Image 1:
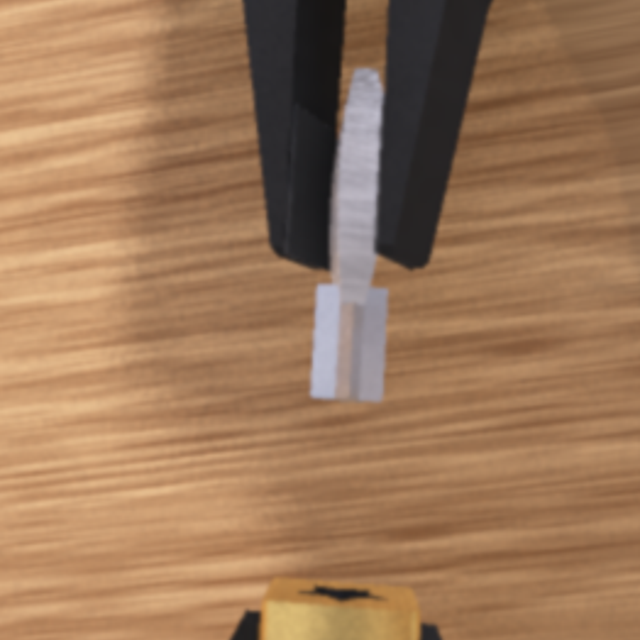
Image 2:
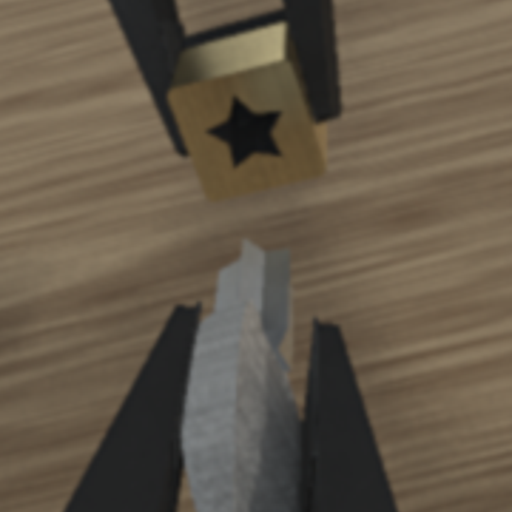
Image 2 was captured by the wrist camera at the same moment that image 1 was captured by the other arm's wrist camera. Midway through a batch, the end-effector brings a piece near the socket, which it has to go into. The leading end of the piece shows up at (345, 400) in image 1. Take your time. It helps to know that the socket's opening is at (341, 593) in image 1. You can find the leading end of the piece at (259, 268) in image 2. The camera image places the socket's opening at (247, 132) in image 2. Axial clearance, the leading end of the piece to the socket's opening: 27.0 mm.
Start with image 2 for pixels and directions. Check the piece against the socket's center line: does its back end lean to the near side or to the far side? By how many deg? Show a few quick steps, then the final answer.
If it were straight, the piece would be seen about 34° from end-on
It's seen about 36° from end-on
Its back end leans 36 - 34 = 2° to the far side, so its leading end points to the near side
Answer: far side, 2°
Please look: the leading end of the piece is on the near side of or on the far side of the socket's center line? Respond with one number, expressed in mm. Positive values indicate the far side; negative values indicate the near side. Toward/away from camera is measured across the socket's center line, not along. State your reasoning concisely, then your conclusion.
Image 2: leading end at (259, 268), socket at (247, 132)
Image 1: leading end at (345, 400), socket at (341, 593)
Let g be the gap along the axis, d the offset away from image 2's camera, and s the offset to the right in image 2
s ≈ 4.1 mm
In image 2 it looks 18.5 mm out along the axis: 0.47 g + 0.88 d - 0.02 s = 18.5
In image 1 it looks 27.9 mm out along the axis: 0.99 g + 0.14 d + 0.06 s = 27.9
Solving: g = 27.0 mm, d = 6.7 mm
Answer: 6.7
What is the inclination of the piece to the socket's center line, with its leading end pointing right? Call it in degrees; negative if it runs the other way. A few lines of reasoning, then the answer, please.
Leading end at (259, 268)
30 mm back along its center line: (249, 423)
If it were straight, that would be at (245, 417)
The difference has a component of 3.8 px right
At about 8.59 px/mm, that's 3.8 / 8.59 = 0.4 mm
Its back end leans asin(0.4 / 30) = 1° that way, so its leading end points left
Answer: -1
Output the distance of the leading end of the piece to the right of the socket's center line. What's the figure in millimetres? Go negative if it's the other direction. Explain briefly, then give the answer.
Leading end at (259, 268), socket at (247, 132)
Gap along the axis ≈ 27.0 mm
Pushed straight in, it lands at (268, 172)
Its miss has a component of 25.2 px right
Scale that way ≈ 6.21 px/mm
Offset = 25.2 / 6.21 = 4.1 mm
Answer: 4.1
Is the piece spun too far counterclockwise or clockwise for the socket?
Counterclockwise
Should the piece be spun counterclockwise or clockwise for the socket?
Clockwise
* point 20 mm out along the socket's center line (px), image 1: (349, 448)
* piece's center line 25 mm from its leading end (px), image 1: (354, 238)
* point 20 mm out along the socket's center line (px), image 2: (238, 197)
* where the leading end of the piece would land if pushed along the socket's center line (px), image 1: (335, 584)
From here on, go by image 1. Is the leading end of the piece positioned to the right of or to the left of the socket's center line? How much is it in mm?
left, 1.0 mm
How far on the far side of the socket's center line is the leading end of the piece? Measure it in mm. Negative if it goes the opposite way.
7.7
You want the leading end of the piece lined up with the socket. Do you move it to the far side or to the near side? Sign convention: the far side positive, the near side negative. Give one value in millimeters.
-7.7
